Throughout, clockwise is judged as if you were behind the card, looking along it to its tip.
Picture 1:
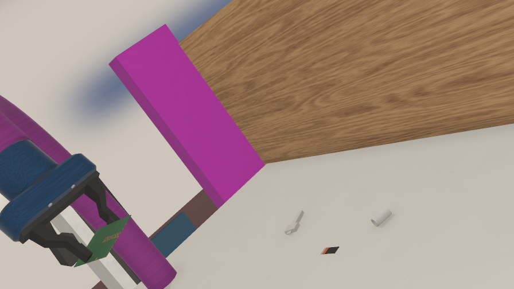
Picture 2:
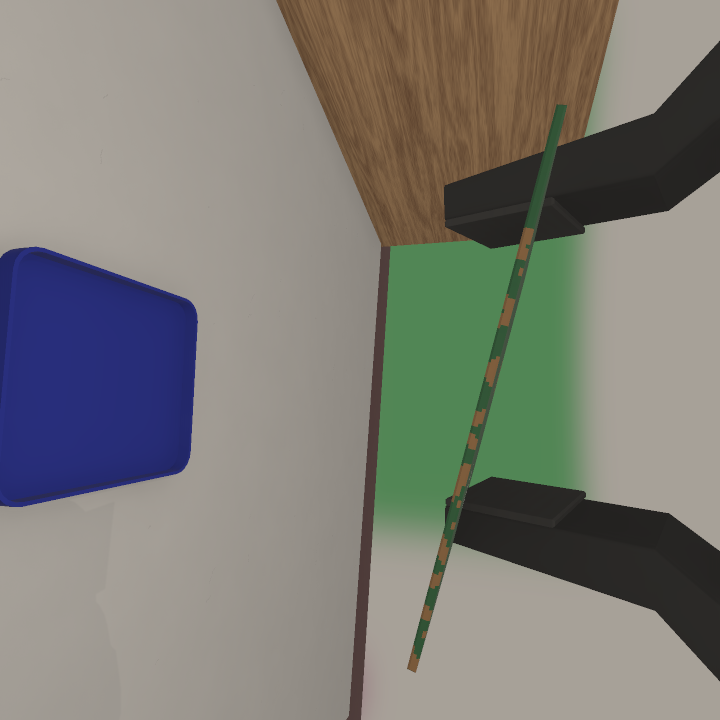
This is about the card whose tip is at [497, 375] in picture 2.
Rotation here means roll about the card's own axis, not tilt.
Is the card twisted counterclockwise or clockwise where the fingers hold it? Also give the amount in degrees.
Clockwise, 15°
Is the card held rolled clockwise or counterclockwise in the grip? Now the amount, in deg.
Clockwise, 15°
